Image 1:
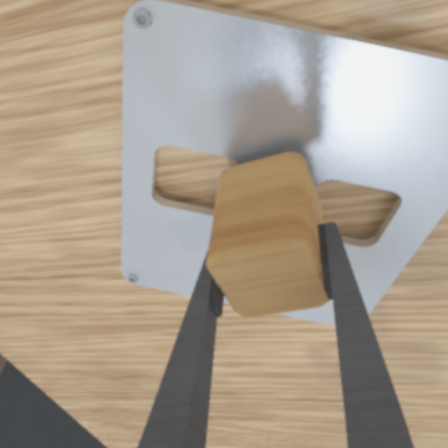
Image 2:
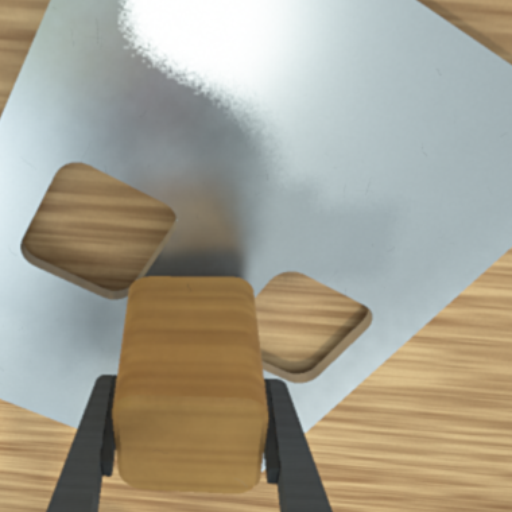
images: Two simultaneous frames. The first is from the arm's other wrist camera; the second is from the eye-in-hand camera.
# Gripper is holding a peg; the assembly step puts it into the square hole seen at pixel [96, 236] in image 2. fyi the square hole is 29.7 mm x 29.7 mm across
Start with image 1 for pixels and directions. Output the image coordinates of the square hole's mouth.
(348, 215)

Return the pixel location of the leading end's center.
(270, 191)

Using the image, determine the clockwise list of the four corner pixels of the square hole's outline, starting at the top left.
(320, 176), (407, 194), (372, 249), (296, 233)

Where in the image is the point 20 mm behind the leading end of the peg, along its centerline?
(270, 233)

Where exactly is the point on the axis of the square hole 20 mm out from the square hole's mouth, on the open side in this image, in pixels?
(353, 259)

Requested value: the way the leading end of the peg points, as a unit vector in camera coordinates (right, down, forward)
[0.10, -0.64, 0.77]

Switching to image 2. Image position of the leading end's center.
(190, 321)

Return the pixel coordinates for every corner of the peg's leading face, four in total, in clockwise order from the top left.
(133, 277), (249, 278), (242, 362), (138, 360)

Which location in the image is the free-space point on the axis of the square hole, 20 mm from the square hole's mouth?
(89, 286)

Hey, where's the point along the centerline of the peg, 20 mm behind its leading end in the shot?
(189, 381)

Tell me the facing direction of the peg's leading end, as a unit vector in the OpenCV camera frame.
[0.10, -0.64, 0.77]

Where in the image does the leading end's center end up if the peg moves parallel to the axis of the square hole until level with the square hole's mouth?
(189, 310)

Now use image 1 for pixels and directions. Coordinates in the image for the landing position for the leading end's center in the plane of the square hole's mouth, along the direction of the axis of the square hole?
(271, 182)

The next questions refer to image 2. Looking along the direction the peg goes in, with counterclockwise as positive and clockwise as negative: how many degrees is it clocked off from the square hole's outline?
32°

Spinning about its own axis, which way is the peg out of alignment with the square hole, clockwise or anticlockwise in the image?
It's out anticlockwise.

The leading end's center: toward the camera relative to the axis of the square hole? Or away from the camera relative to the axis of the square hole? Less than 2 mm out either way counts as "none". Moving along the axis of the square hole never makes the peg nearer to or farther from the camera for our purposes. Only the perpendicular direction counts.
away

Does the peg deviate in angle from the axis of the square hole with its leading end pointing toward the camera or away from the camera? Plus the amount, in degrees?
2° toward

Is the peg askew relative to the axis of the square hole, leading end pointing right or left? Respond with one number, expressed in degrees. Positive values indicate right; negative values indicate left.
+3

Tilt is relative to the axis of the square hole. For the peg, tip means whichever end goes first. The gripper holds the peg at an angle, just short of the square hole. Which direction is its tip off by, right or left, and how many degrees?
Right, 3 degrees
